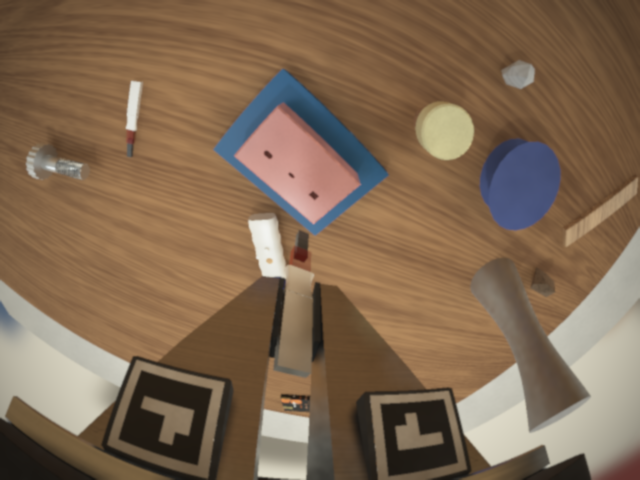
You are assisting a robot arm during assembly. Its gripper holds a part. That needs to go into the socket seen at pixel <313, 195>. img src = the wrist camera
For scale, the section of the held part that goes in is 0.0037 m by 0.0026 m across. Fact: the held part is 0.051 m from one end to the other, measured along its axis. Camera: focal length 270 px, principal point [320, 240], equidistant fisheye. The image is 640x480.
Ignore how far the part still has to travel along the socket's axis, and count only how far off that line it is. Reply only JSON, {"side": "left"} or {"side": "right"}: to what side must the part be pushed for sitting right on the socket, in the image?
{"side": "right"}
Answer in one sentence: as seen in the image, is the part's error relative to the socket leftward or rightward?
Its error is leftward.
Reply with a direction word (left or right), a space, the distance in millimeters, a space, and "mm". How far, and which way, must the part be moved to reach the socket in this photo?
right 2 mm
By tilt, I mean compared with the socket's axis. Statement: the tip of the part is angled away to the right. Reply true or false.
false
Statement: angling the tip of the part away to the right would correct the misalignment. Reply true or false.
true
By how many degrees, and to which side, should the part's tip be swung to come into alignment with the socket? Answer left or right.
2 degrees, right
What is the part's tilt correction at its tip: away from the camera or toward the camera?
The tip needs 2° away from the camera.
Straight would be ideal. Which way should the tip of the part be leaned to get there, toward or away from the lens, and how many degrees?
Away from the lens, 2°
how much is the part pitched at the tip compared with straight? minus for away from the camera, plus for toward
+2°
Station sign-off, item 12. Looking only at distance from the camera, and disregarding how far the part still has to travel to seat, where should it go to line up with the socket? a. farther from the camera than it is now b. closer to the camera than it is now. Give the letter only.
a
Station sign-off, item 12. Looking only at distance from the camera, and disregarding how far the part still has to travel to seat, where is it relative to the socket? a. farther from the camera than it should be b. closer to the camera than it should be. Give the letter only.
b
